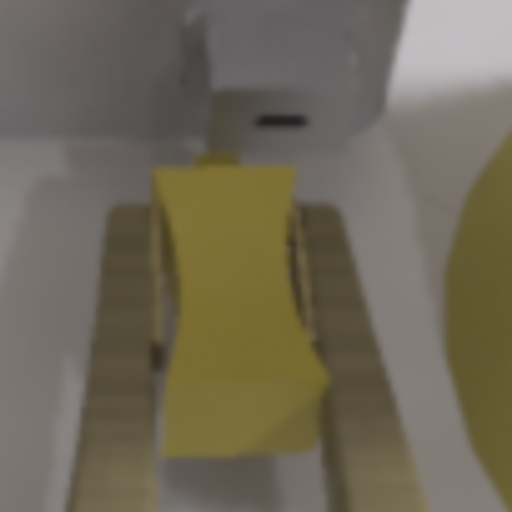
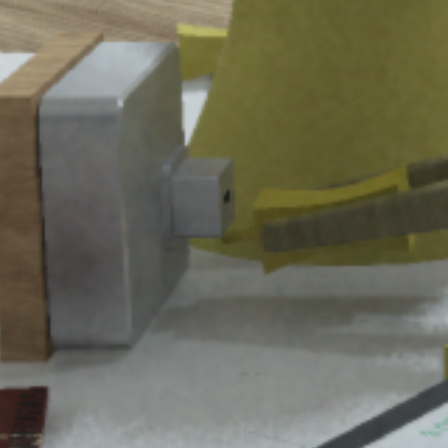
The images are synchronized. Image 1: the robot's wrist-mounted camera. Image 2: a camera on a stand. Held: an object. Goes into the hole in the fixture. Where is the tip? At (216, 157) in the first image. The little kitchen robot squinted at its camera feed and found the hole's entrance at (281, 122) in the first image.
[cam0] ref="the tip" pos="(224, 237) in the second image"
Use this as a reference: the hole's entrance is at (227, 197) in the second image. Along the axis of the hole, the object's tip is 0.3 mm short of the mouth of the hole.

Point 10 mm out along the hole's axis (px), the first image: (289, 213)
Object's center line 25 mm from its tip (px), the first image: (238, 371)
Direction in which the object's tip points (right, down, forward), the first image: [-0.02, -0.73, 0.69]
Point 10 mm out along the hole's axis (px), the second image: (289, 197)
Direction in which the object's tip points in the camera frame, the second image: [-0.98, 0.17, 0.13]
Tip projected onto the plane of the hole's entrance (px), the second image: (222, 237)
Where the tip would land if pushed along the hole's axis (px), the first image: (216, 154)

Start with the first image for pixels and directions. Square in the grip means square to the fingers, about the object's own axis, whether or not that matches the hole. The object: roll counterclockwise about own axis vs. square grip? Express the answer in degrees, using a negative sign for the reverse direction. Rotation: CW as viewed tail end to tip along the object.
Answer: 0

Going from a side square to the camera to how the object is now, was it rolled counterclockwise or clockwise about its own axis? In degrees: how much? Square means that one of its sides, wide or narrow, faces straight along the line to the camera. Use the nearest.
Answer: Hard to tell from this view: probably between 35° clockwise and 6° counterclockwise. I'd look again from closer, or from another side.

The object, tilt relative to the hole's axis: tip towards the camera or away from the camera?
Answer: Away

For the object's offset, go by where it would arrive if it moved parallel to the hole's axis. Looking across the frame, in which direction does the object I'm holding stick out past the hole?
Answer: To the left.

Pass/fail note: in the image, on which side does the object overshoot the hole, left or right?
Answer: Left

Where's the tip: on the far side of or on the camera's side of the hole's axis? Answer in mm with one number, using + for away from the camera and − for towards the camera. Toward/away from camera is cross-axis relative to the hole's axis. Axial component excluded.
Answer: 4.3

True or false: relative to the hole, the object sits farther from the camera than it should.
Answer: True
